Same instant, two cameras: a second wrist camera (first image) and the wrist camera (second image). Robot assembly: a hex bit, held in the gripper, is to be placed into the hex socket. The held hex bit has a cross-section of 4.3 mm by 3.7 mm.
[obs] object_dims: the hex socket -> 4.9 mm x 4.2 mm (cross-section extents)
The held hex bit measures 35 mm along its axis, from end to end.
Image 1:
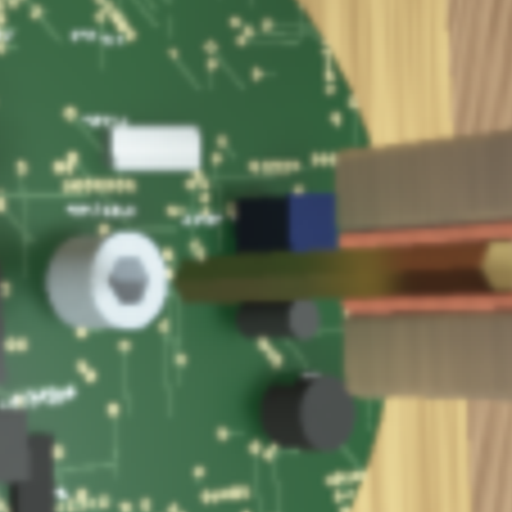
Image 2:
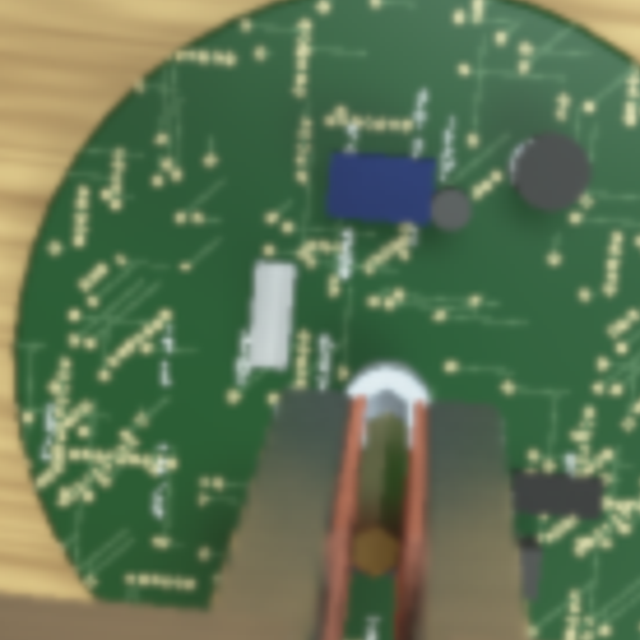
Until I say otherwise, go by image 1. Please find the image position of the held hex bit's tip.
[190, 280]
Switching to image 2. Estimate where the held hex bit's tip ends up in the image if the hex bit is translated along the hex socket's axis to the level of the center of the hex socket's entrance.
[388, 418]
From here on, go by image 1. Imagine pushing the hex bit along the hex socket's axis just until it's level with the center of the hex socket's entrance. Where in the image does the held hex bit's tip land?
[124, 283]
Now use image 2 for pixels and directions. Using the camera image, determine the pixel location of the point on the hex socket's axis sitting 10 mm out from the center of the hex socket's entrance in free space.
[384, 429]
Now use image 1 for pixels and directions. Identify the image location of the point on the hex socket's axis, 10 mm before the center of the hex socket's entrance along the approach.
[206, 276]
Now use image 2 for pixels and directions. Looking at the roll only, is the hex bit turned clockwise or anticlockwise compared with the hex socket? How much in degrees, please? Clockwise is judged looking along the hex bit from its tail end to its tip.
0.0°
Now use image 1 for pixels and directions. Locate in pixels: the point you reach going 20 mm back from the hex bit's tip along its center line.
[350, 273]
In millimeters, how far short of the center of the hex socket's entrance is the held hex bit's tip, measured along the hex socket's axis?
8.6 mm
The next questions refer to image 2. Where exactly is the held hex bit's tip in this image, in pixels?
[387, 432]
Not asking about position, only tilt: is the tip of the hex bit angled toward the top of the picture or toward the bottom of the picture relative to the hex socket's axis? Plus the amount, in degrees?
5.2° up
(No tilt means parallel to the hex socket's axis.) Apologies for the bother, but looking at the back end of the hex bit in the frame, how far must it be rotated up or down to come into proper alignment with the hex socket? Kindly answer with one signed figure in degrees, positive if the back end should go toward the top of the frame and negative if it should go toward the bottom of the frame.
+5.2°
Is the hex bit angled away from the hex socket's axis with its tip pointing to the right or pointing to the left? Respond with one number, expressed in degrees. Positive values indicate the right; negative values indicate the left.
0.5
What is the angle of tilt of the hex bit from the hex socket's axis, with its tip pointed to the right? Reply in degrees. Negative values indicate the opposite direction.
0.5
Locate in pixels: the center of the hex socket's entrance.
[386, 412]
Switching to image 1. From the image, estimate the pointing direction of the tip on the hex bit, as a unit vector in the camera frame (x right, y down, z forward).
[-0.52, 0.03, 0.86]
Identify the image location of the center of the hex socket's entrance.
[129, 280]
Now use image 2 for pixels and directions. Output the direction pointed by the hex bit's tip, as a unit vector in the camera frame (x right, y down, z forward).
[0.06, -0.28, 0.96]
